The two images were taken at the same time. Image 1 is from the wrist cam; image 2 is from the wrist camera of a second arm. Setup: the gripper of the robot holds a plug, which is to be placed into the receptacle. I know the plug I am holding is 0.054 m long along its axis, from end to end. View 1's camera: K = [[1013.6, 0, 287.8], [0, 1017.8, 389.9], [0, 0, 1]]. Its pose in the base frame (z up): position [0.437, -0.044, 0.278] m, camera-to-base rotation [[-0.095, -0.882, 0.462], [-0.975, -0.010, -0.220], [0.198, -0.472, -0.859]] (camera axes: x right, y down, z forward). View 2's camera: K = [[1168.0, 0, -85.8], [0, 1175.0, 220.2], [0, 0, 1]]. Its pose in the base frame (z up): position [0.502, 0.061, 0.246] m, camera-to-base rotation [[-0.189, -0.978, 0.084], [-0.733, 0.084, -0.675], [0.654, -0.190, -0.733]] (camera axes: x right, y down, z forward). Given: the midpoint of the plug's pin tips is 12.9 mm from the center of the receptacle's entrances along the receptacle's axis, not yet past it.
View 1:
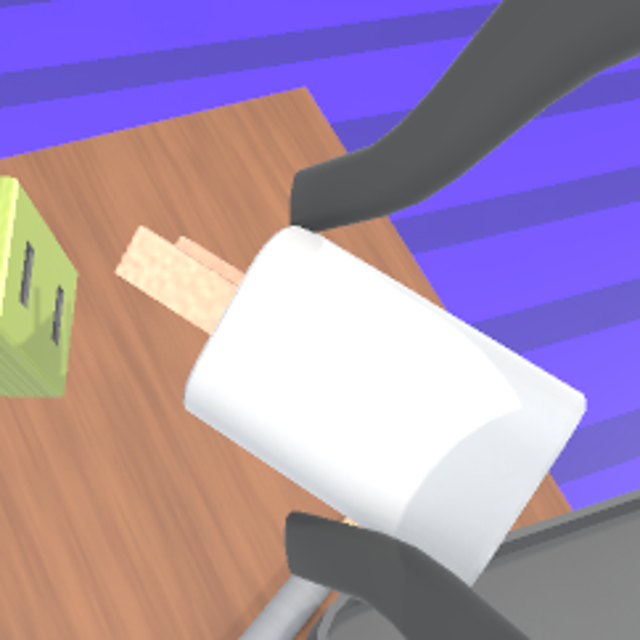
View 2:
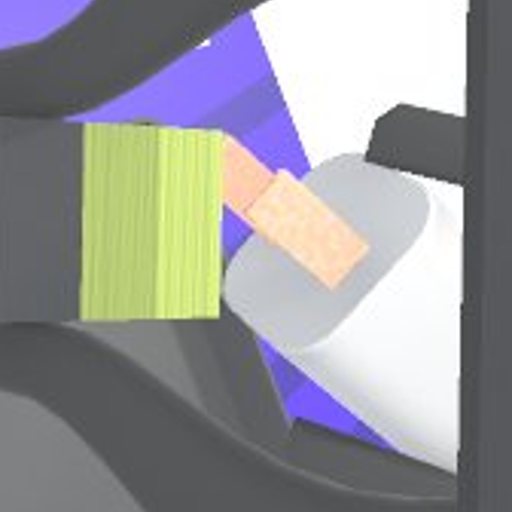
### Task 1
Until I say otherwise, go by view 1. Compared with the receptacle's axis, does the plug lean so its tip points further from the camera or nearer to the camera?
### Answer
further

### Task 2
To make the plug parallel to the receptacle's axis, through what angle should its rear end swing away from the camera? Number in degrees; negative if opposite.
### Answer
13
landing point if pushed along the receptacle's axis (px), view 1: (48, 251)

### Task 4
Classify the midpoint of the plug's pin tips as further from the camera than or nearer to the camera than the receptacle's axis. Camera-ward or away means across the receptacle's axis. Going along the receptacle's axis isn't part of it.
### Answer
further

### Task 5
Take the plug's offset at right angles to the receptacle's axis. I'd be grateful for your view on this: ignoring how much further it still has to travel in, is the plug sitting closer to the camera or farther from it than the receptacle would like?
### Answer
farther

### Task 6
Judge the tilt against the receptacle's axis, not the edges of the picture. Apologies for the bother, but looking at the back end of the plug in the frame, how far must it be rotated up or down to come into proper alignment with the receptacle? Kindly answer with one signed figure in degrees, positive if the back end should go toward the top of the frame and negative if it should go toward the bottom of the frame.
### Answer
+30°
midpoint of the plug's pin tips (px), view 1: (150, 252)

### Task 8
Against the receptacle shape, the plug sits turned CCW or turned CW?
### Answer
CCW

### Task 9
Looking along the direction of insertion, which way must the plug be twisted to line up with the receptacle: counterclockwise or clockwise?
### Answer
clockwise
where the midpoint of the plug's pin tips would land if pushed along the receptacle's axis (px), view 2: (143, 167)
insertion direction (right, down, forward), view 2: [-0.90, -0.02, -0.45]
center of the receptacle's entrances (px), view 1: (43, 295)
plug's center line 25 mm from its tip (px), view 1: (317, 359)

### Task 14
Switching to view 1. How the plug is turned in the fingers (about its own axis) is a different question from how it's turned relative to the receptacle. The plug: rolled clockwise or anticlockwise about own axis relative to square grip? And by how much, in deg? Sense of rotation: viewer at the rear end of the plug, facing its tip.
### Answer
3 degrees anticlockwise
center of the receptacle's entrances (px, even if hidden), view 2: (142, 222)
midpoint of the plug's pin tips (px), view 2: (235, 171)
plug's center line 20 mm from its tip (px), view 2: (341, 266)
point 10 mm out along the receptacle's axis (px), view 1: (123, 296)

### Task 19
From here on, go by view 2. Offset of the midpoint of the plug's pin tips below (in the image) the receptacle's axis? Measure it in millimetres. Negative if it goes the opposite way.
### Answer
-6

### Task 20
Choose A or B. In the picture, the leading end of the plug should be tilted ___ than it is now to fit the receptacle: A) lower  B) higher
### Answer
A
